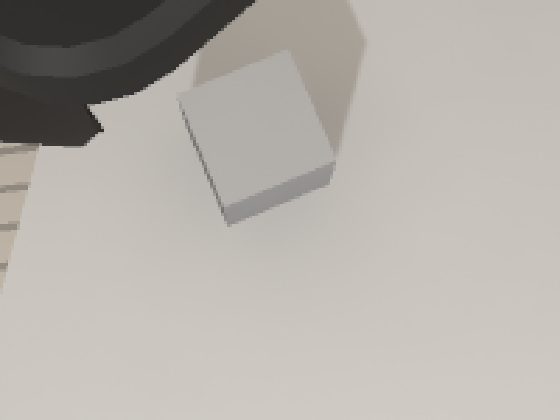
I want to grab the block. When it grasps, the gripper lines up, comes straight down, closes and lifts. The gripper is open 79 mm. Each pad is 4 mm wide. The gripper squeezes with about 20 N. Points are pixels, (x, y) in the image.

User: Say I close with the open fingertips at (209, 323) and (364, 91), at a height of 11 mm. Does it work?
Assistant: No
